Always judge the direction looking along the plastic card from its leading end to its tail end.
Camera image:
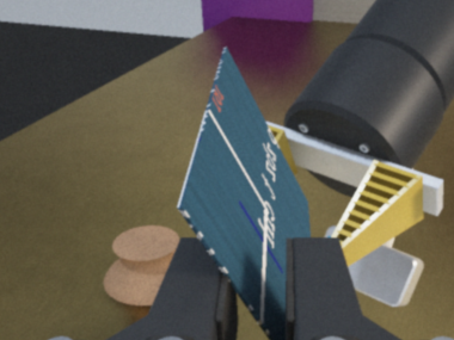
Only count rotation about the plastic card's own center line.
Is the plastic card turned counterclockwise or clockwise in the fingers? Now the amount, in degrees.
26° clockwise
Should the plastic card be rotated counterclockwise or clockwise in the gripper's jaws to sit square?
counterclockwise
